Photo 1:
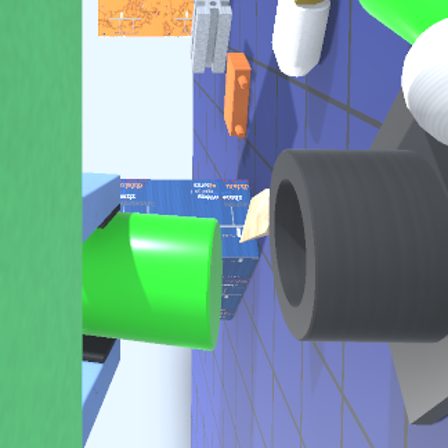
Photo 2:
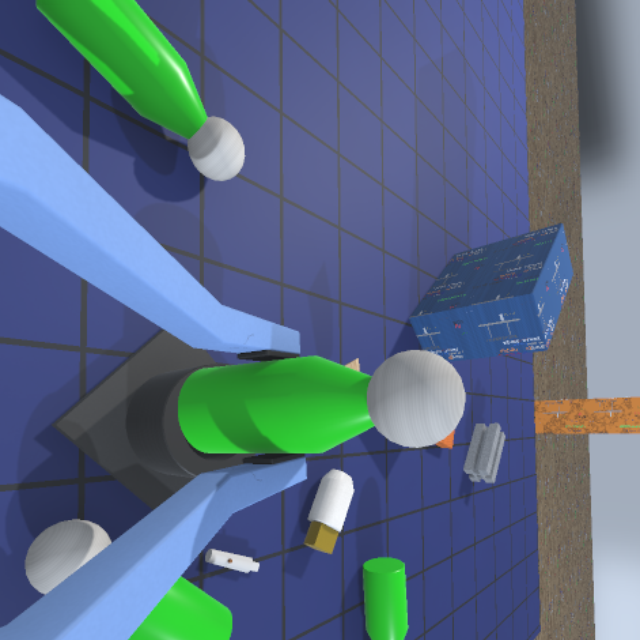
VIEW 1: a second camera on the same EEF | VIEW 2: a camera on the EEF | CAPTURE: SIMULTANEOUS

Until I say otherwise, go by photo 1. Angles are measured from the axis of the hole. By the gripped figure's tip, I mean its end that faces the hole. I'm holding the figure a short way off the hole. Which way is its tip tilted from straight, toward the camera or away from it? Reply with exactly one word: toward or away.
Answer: toward
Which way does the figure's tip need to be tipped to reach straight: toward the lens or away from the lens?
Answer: Away from the lens, by 14.0°.
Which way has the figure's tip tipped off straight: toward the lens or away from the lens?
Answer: Toward the lens, by 14.0°.
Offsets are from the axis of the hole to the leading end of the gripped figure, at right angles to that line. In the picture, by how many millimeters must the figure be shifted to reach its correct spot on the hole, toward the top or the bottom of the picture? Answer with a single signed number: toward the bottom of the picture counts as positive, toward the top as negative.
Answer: -8.3 mm
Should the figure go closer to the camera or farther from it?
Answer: Farther
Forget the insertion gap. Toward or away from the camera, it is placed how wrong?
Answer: Too much toward the camera
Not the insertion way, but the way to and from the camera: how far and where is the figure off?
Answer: 12.1 mm too close to the camera
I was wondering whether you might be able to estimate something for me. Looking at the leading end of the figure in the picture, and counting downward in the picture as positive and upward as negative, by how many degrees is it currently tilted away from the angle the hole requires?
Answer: +4.4°
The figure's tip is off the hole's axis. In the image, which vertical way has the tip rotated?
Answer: Down
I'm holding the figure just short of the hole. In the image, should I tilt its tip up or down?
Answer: Up
